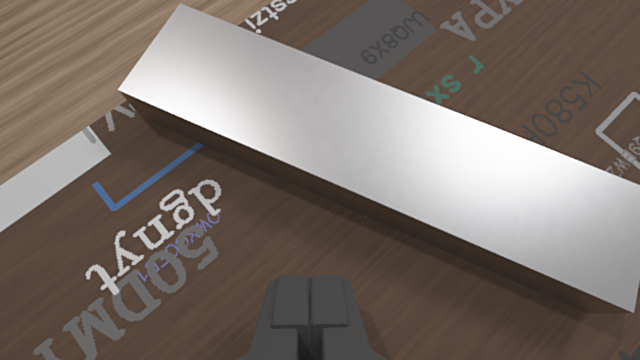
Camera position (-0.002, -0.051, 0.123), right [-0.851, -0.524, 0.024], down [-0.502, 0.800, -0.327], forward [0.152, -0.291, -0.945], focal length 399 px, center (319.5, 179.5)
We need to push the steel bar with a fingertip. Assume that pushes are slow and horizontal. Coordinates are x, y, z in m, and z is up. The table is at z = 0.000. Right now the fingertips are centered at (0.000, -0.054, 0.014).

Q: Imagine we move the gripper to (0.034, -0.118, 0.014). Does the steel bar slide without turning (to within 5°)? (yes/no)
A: no
